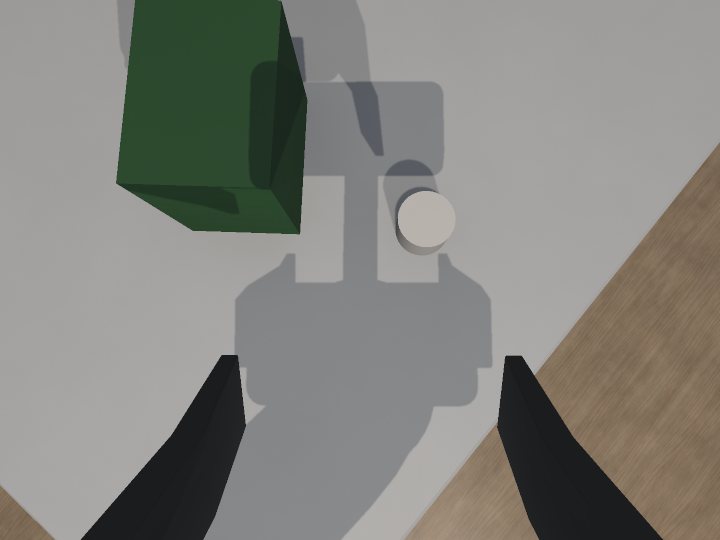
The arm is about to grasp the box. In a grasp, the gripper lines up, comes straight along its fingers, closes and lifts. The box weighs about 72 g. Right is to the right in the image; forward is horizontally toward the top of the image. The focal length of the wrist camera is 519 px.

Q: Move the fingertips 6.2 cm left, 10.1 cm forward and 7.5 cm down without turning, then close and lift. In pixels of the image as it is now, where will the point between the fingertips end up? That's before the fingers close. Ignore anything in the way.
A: (223, 129)

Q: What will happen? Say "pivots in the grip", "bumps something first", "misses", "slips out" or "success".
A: success
